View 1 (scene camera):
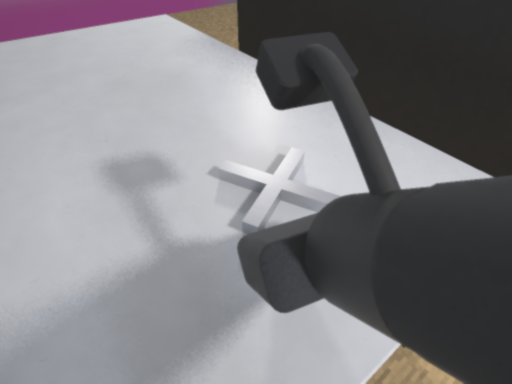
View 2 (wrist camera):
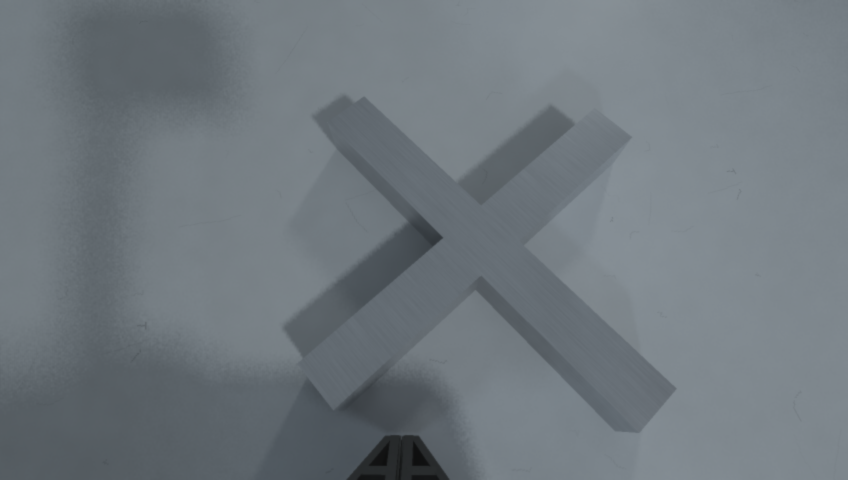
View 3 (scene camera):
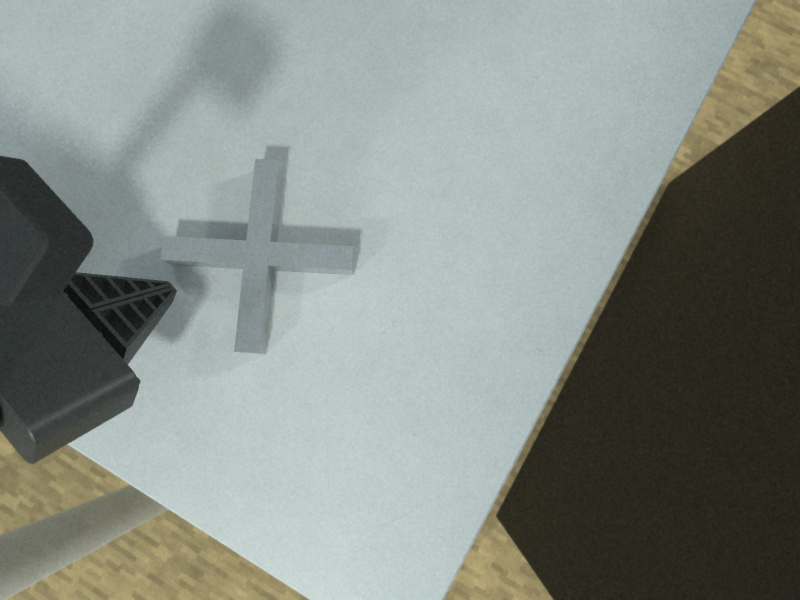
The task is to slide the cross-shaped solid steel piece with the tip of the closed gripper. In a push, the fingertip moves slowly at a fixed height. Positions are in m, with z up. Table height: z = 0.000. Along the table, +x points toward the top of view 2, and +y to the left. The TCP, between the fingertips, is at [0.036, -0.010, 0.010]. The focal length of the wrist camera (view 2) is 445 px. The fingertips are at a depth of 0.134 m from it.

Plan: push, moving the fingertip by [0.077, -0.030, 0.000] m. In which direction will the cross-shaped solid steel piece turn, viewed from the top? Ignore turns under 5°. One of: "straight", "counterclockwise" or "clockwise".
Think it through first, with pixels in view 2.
The push goes from [402, 452] to [487, 219].
In view 2, it goes mostly up.
The center of mass is at [478, 248].
The push's line passes through the center of mass.
Pushing up, through the center of mass, slides it with almost no turn.
Answer: straight

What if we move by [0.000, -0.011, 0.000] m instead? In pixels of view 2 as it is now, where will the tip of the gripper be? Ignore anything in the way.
[438, 452]

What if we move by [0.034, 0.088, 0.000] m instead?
[136, 338]
